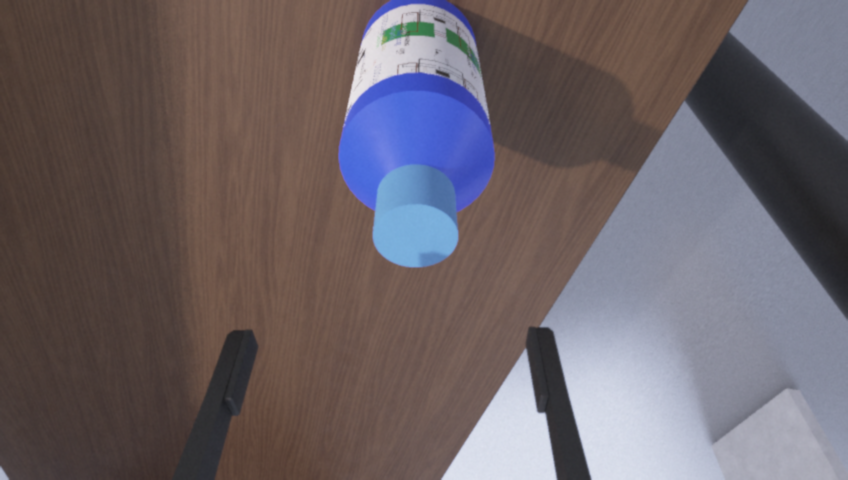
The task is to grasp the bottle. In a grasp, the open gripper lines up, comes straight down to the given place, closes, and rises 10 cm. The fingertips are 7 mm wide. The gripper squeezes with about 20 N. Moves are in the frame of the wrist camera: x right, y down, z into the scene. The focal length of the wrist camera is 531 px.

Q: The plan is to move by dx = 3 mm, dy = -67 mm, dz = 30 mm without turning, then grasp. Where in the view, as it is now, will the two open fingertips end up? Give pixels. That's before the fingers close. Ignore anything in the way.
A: (296, 98) and (516, 95)

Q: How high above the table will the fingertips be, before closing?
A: 125 mm

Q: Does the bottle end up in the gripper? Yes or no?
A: No
